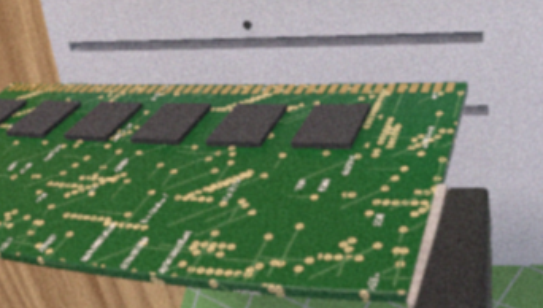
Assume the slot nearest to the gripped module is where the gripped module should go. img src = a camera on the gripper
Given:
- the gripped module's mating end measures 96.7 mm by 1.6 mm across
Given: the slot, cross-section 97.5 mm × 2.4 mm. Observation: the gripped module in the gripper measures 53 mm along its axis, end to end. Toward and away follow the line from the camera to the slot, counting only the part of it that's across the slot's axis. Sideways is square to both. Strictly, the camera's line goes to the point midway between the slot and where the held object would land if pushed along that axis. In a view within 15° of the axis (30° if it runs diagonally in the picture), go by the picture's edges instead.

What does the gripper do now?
It's lined up and straight, so guide it straight in.
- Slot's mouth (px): (250, 43)
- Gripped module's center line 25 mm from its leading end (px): (140, 156)
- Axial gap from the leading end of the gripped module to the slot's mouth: 0.0222 m
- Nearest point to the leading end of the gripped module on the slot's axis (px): (206, 87)
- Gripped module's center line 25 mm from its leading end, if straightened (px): (140, 155)
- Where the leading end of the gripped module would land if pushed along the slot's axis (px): (250, 43)
